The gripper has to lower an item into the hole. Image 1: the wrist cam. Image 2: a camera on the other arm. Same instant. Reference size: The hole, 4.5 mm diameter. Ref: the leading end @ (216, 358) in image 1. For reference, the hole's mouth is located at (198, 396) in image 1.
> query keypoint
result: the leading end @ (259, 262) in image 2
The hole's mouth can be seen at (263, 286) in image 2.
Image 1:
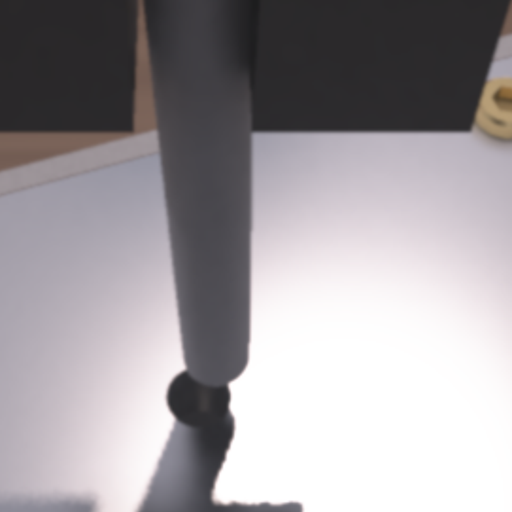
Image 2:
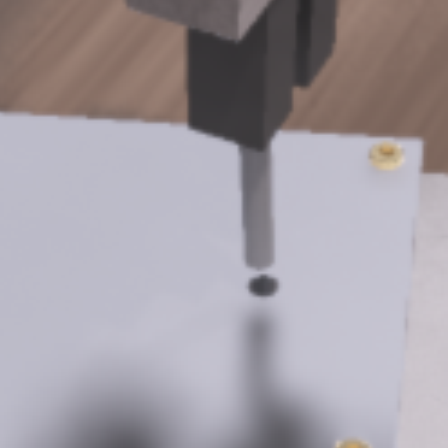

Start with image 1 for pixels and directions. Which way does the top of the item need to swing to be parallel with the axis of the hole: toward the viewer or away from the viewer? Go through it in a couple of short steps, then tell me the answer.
If it were straight, the item would be seen about 27° from end-on
It's seen about 24° from end-on
Its top leans 27 - 24 = 3° toward the viewer, so its leading end points away from the viewer
Answer: away
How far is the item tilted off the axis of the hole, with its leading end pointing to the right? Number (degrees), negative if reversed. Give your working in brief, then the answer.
Leading end at (216, 358)
30 mm back along its center line: (200, 52)
If it were straight, that would be at (216, 29)
The difference has a component of 16.1 px to the left
At about 24.25 px/mm, that's 16.1 / 24.25 = 0.7 mm
Its top leans asin(0.7 / 30) = 1° that way, so its leading end points to the right
Answer: 1
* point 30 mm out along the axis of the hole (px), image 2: (263, 120)
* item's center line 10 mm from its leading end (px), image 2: (257, 207)
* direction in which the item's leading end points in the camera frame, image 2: [0.08, 0.68, 0.73]
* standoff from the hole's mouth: 5.6 mm
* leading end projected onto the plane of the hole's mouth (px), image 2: (259, 291)
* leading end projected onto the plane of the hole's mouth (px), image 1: (216, 396)
